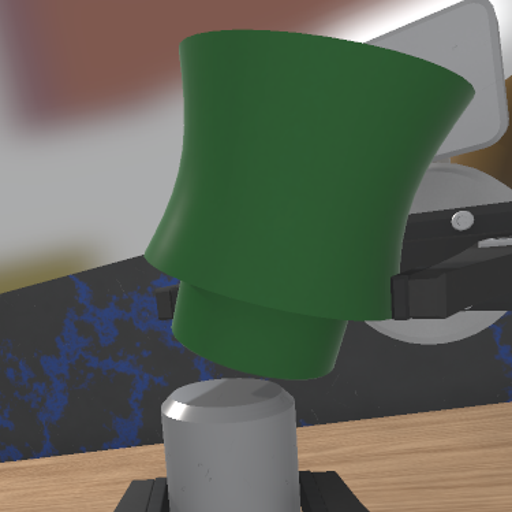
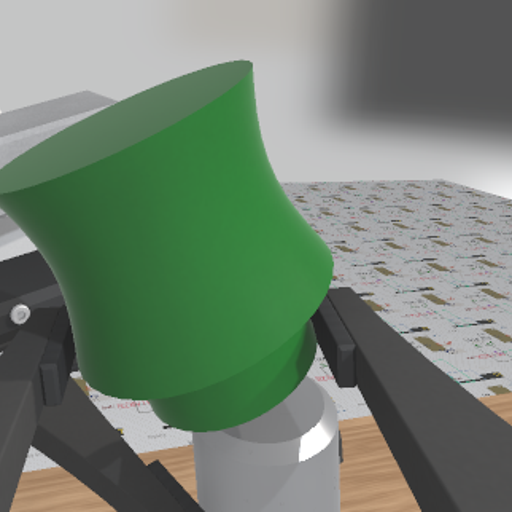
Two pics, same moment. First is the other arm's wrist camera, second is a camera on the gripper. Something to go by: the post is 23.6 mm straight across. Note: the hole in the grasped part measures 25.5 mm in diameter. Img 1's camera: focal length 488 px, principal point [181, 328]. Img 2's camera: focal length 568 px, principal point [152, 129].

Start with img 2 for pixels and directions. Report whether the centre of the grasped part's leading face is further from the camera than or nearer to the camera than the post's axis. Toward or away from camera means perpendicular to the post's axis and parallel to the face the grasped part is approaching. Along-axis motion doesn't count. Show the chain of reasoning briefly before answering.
Img 2: leading end at [230, 361], post at [261, 398]
Img 1: leading end at [251, 343], post at [225, 391]
Let g be the gap along the axis, d the offset away from img 2's camera, and s the offset to the right in img 2
s ≈ -4.5 mm
In img 2 it looks 5.1 mm out along the axis: 0.79 g + 0.61 d + 0.02 s = 5.1
In img 1 it looks 7.8 mm out along the axis: 0.97 g - 0.2 d + 0.16 s = 7.8
Solving: g = 8.3 mm, d = -2.3 mm
So: nearer
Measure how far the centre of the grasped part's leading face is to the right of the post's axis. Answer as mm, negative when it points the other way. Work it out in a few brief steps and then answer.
Leading end at [230, 361], post at [261, 398]
Gap along the axis ≈ 8.3 mm
Pushed straight on, it lands at [233, 407]
Its miss has a component of 28.4 px to the left
Scale that way ≈ 6.27 px/mm
Offset = 28.4 / 6.27 = 4.5 mm
So: -4.5
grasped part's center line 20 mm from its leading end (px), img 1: [280, 228]
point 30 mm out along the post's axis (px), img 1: [213, 219]
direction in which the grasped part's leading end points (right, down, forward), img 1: [-0.19, 0.93, 0.31]
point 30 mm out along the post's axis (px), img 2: [252, 224]
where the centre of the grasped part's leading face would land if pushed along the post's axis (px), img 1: [254, 390]
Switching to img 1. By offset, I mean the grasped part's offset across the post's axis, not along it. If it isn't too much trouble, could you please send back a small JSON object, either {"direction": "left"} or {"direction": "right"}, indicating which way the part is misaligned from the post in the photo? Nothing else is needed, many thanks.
{"direction": "right"}
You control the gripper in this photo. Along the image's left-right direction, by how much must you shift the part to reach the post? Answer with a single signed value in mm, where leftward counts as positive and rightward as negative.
+5.0 mm
